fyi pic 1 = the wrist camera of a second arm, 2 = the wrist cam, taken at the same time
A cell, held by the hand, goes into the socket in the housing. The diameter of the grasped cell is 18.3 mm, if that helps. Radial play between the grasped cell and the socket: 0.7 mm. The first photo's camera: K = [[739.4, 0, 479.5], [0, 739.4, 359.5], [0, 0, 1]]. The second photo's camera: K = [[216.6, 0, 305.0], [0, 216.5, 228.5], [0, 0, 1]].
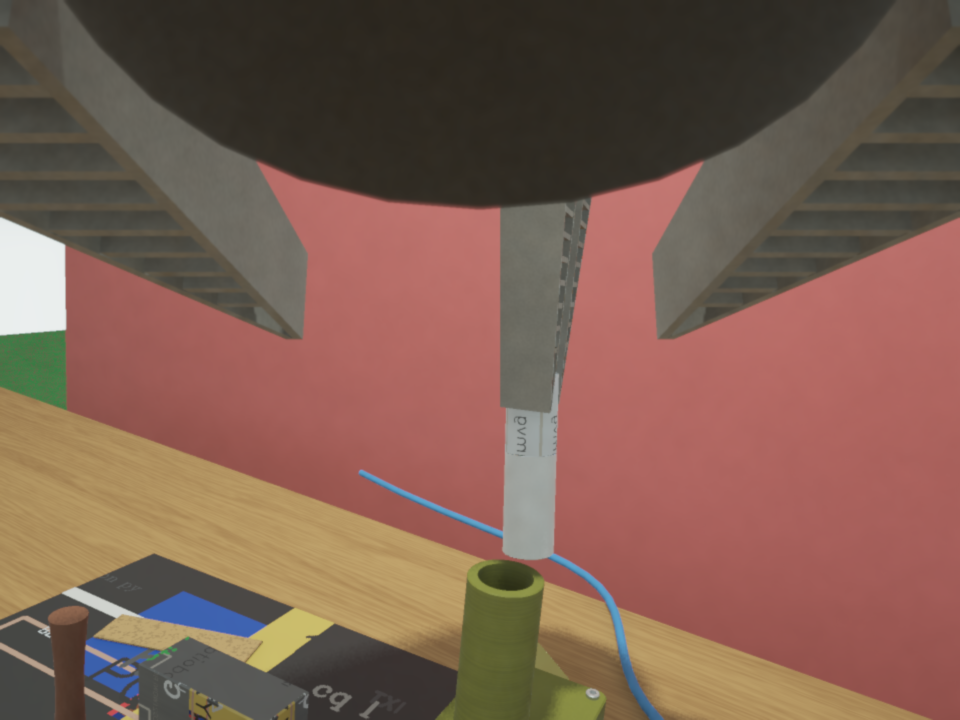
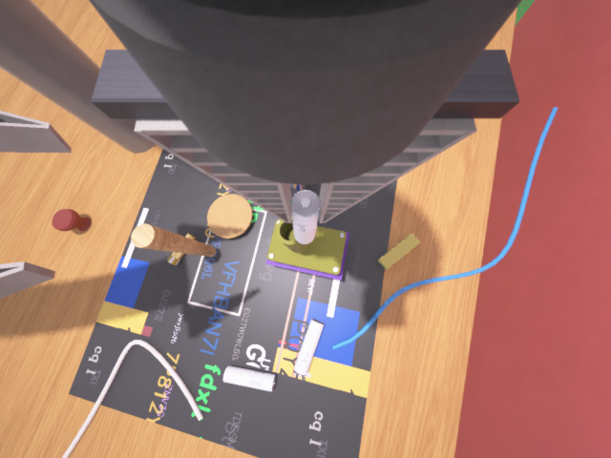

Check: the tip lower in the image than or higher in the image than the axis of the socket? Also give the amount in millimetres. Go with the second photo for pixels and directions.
lower, 4.8 mm
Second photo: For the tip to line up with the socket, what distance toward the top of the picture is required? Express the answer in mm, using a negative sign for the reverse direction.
4.8
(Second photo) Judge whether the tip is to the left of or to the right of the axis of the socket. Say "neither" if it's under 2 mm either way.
right
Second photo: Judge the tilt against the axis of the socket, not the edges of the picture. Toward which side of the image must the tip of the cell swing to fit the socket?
Right
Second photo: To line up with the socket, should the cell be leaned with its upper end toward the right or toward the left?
Its upper end should be leaned toward the left.
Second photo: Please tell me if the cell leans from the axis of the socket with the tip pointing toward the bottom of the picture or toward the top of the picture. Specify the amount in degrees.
down, 5 degrees
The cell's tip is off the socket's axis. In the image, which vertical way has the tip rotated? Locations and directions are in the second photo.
Down
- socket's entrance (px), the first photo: (505, 576)
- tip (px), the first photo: (527, 551)
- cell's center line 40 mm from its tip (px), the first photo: (530, 442)
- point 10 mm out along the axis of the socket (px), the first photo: (508, 549)
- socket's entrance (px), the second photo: (290, 230)
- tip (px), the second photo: (304, 234)
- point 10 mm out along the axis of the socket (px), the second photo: (288, 227)
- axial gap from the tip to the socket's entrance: 4.2 mm
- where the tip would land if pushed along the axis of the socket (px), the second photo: (305, 235)
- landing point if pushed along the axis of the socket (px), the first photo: (526, 562)
